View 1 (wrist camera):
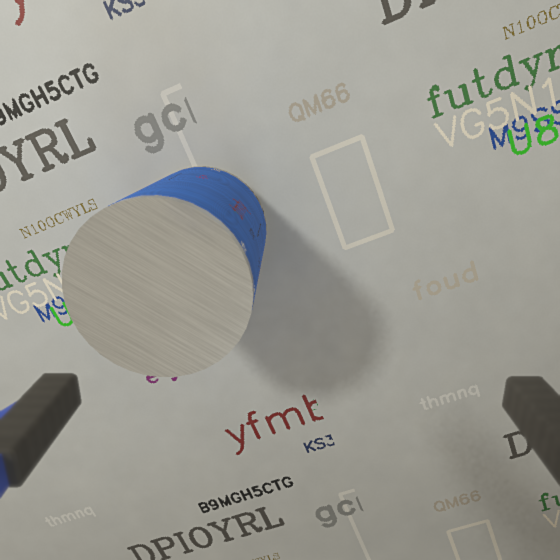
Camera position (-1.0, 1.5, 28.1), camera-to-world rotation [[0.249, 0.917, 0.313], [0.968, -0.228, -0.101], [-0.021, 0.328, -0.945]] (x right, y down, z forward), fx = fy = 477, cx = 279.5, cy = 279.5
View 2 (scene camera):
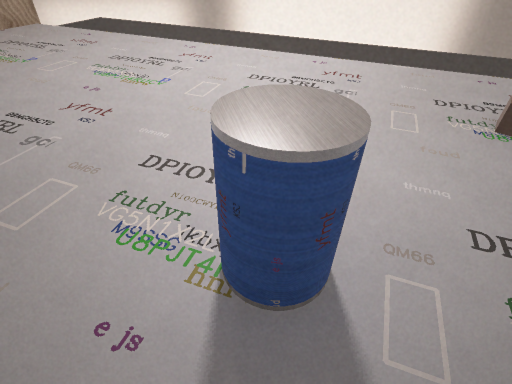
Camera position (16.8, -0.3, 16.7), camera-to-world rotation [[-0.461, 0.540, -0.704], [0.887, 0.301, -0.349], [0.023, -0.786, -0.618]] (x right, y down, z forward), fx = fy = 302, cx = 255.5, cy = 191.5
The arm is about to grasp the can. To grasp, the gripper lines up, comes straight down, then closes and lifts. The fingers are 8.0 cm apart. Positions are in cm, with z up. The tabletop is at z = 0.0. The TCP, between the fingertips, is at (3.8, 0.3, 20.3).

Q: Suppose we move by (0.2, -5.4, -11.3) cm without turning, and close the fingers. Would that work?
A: Yes

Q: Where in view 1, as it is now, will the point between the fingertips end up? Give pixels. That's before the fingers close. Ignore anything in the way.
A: (168, 274)

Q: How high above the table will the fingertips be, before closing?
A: 8.9 cm

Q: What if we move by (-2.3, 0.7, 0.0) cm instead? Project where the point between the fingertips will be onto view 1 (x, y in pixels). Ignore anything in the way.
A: (298, 266)

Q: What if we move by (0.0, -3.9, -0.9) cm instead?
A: (114, 405)

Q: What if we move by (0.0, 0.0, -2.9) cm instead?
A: (290, 325)

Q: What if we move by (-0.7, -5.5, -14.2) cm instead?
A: (174, 239)

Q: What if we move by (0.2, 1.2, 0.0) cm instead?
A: (355, 385)

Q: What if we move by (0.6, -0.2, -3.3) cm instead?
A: (288, 339)

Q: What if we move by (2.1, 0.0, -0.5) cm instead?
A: (313, 460)
